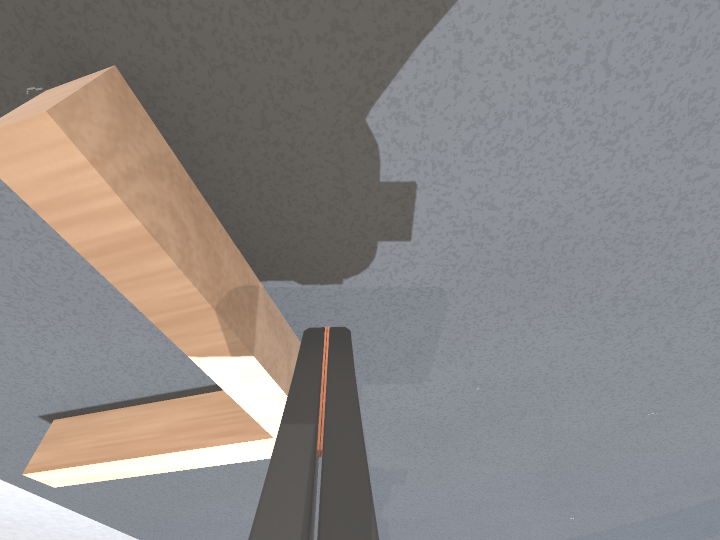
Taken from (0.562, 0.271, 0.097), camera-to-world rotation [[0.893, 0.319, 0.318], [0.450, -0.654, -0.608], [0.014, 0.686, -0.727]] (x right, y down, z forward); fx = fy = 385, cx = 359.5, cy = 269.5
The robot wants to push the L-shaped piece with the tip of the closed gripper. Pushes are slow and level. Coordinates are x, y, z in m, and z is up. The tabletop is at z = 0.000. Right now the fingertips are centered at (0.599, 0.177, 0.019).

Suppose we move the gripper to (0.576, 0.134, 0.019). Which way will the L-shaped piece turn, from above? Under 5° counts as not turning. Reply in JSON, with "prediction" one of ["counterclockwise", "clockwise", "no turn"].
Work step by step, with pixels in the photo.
The push goes from (327, 330) to (224, 377).
In the photo, it goes mostly left.
The center of mass is at (194, 386). Projected to the push's height, it's at (190, 398).
The push's line passes through the center of mass.
Pushing left, through the center of mass, slides it with almost no turn.
Answer: {"prediction": "no turn"}

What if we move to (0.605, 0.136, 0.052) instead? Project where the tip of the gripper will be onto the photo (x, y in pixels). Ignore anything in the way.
(290, 482)

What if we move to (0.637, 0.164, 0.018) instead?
(404, 373)

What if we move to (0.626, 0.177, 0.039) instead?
(403, 405)

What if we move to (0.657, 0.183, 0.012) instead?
(475, 347)

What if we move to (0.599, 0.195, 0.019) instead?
(352, 296)
